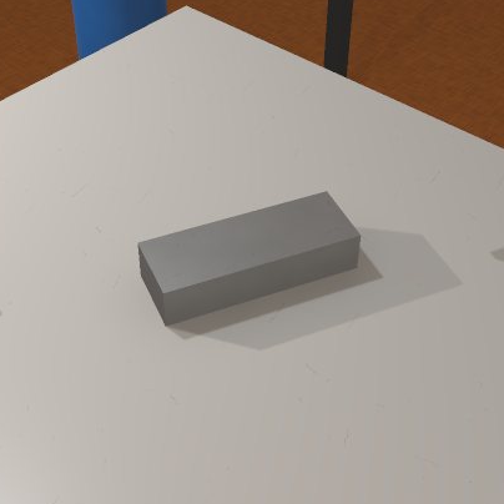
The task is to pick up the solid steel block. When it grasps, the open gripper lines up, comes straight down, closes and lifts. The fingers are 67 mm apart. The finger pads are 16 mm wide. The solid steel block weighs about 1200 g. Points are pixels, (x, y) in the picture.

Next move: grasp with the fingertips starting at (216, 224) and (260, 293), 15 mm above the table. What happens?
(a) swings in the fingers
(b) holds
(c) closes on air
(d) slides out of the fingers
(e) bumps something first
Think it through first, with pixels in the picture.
Way in: clear.
The fingers overlap it by 12 mm from their tips.
Width at the pads: 45 mm
Once gripped, the pads press on it head-on.
Weight: about 1200 g
Center of mass: (249, 255), 9 mm horizontally from the middle of where it's gripped
The pads can hold that.
Answer: b
